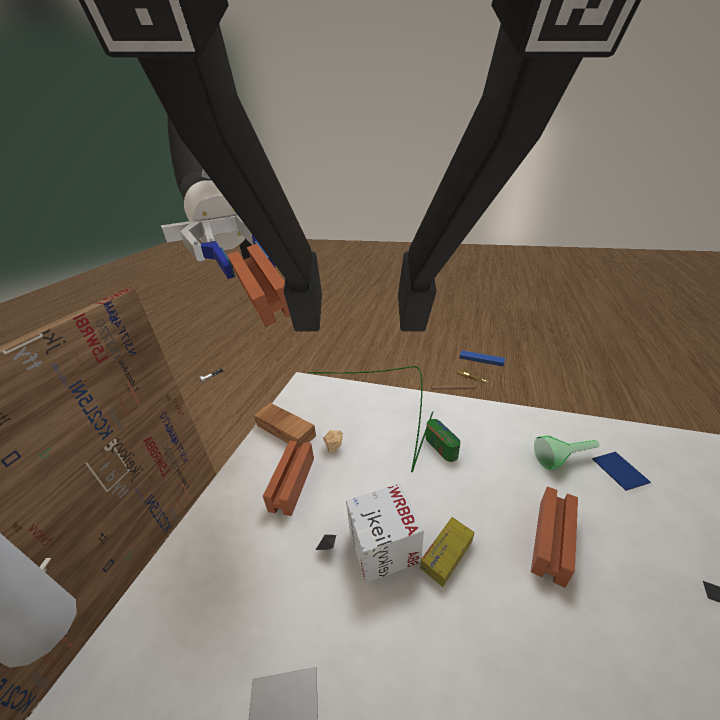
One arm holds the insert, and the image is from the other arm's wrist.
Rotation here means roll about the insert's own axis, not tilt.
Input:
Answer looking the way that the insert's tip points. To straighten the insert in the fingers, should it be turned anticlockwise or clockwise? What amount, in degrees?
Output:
Anticlockwise, 11°
